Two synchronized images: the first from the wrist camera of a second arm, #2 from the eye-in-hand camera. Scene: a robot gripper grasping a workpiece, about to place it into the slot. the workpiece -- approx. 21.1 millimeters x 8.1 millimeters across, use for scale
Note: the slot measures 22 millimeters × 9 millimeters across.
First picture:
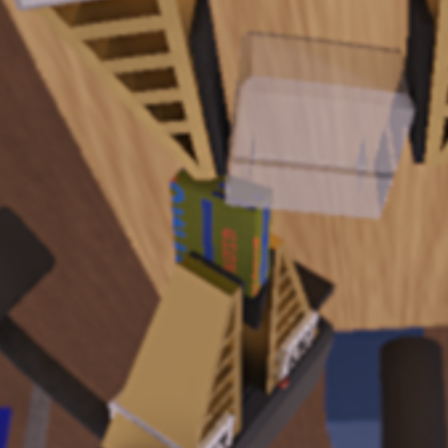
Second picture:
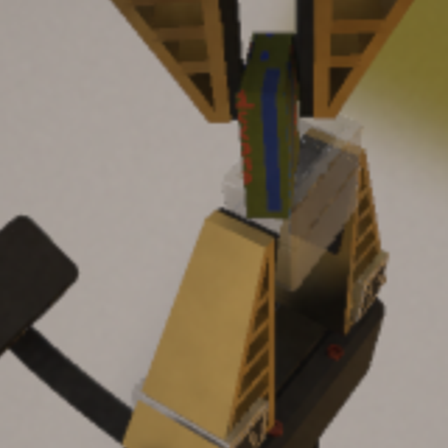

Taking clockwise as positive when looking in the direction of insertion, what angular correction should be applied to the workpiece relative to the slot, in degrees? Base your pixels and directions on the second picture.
26°
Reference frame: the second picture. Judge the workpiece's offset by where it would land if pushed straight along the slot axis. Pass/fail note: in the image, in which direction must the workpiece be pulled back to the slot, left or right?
Right
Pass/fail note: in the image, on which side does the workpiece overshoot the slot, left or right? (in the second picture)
Left
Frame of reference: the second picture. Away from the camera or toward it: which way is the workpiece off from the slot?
toward
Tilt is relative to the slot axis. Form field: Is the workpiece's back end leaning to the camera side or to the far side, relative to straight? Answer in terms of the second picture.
The back end leans 6° to the far side.
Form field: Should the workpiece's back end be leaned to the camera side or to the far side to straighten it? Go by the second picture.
The back end should be leaned 6° to the camera side.
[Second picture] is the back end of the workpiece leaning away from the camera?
yes
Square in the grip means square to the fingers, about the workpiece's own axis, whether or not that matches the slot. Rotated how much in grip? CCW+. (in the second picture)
-7°
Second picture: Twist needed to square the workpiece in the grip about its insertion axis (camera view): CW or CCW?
CCW
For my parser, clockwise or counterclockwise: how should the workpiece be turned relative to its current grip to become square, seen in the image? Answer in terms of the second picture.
counterclockwise
